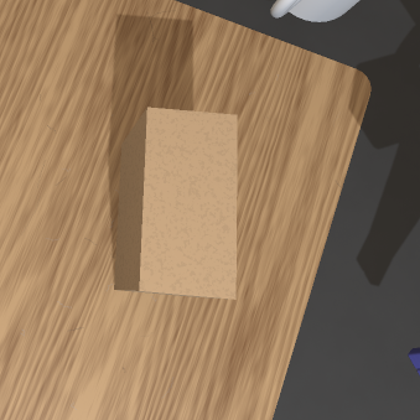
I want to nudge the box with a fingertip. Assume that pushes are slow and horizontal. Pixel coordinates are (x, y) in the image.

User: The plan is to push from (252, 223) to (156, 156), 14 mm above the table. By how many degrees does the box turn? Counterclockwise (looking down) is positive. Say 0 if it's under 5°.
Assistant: 29
